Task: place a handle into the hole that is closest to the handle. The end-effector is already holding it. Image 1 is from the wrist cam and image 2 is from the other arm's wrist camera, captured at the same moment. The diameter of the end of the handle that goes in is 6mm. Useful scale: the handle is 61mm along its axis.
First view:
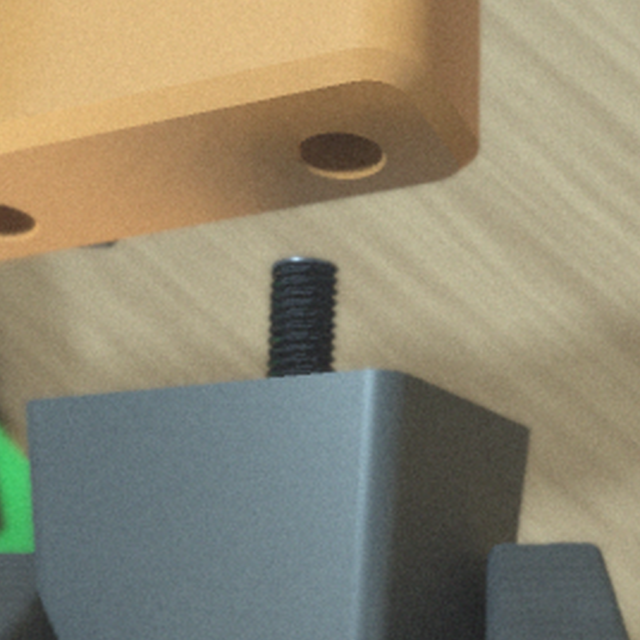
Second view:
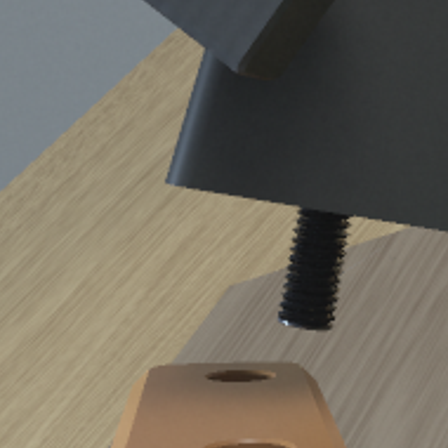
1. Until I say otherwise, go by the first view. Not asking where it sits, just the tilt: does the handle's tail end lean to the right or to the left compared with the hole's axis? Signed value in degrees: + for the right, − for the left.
+2

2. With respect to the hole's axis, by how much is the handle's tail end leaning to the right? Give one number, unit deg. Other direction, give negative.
+2

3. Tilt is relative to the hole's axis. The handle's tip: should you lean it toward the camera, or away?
away

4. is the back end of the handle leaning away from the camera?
yes

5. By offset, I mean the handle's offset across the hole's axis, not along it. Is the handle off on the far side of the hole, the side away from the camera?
Yes

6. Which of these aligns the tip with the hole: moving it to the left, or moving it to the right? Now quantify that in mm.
Right, 2 mm

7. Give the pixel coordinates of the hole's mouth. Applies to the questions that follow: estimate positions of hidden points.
(340, 156)

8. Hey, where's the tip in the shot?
(305, 265)

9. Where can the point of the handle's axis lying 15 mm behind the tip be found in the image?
(298, 441)

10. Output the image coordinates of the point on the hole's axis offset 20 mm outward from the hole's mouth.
(324, 385)

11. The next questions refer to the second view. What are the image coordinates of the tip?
(304, 324)

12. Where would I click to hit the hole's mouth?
(240, 375)

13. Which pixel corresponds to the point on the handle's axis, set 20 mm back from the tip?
(339, 131)

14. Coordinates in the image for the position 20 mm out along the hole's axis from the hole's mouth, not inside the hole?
(240, 186)

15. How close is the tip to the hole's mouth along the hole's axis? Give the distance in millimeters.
6 mm

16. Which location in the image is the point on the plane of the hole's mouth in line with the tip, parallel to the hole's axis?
(304, 384)

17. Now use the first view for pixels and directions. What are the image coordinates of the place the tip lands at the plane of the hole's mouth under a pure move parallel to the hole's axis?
(310, 203)
